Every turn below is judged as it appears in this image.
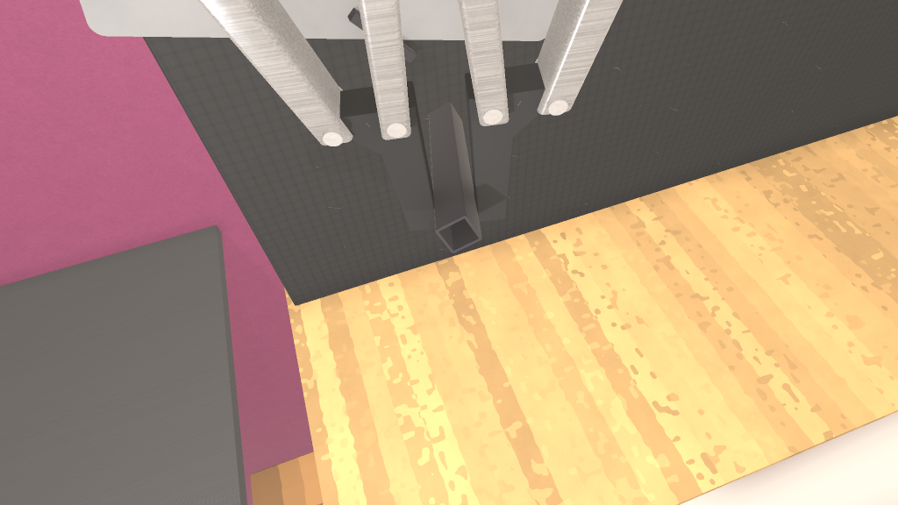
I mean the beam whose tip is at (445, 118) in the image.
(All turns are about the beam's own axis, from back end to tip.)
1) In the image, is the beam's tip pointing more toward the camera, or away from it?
away
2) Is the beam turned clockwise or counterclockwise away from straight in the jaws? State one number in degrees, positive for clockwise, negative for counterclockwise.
-24
